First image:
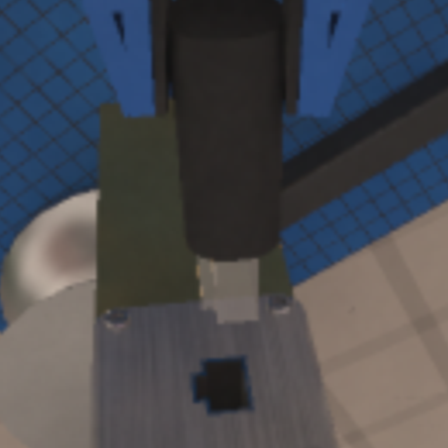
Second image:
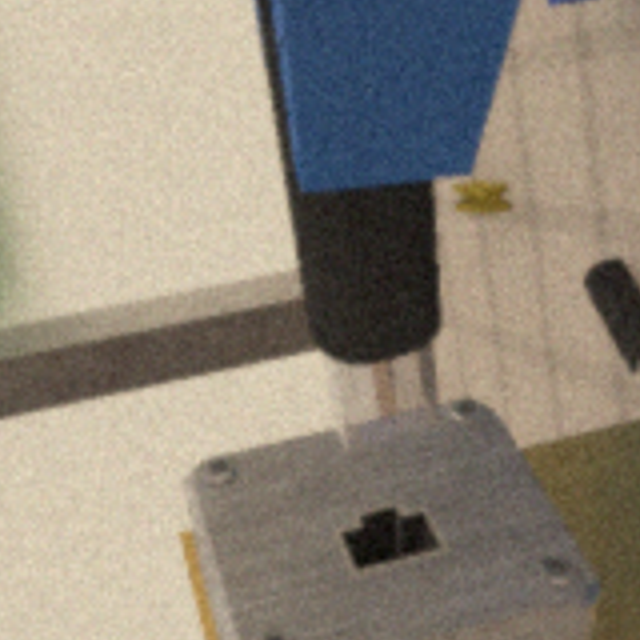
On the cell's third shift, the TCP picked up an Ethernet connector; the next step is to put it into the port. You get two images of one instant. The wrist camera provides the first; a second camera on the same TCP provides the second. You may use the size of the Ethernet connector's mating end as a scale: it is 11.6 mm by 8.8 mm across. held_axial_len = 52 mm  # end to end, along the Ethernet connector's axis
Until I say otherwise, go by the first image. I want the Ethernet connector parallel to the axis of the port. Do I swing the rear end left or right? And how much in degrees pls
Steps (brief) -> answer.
Leading end at [234, 296]
50 mm back along its center line: [225, 28]
If it were straight, that would be at [227, 16]
The difference has a component of 2.8 px left
At about 7.87 px/mm, that's 2.8 / 7.87 = 0.4 mm
Its rear end leans asin(0.4 / 50) = 0° that way
=> 0°
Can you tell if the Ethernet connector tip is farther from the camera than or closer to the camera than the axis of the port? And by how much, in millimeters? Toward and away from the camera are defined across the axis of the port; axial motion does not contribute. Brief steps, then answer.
The first image: leading end at [234, 296], port at [226, 385]
The second image: leading end at [385, 421], port at [390, 540]
Let g be the gap along the axis, d the offset away from the first image's camera, and s the offset to the right in the first image
s ≈ 1.7 mm
In the first image it looks 14.6 mm out along the axis: 0.64 g + 0.77 d - 0.01 s = 14.6
In the second image it looks -0.4 mm across the axis (right is positive): 0.97 d + 0.22 s = -0.4
Solving: g = 23.8 mm, d = -0.8 mm
=> 0.8 mm closer
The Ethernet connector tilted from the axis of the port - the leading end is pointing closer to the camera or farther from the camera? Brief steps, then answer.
If it were straight, the Ethernet connector would be seen about 46° from end-on
It's seen about 42° from end-on
Its rear end leans 46 - 42 = 4° closer to the camera, so its leading end points farther from the camera
=> Farther
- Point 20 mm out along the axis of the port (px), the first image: [224, 309]
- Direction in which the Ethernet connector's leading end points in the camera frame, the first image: [0.03, 0.67, 0.74]
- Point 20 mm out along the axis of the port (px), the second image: [389, 433]
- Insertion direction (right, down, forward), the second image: [0.03, 0.75, 0.66]
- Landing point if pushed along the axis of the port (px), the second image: [387, 551]
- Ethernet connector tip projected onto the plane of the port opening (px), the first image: [236, 388]
